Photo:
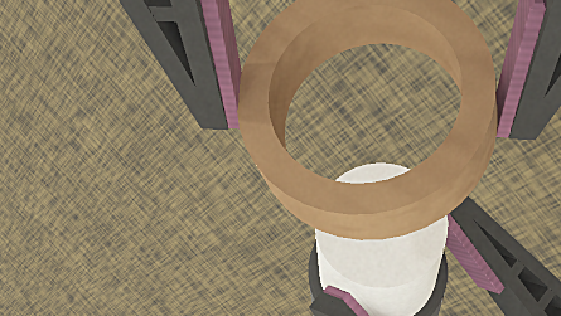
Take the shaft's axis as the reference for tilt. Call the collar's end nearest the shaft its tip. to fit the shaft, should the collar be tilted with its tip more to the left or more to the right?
left
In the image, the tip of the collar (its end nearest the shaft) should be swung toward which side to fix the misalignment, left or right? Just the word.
left
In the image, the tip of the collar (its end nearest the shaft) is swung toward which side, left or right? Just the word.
right
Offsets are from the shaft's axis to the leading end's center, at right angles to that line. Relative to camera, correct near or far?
Near
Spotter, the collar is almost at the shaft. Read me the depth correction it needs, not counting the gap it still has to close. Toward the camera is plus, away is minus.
+1.2 mm
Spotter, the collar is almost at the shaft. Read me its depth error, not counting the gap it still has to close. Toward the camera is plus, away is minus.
-1.2 mm
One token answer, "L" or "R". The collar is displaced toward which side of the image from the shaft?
L
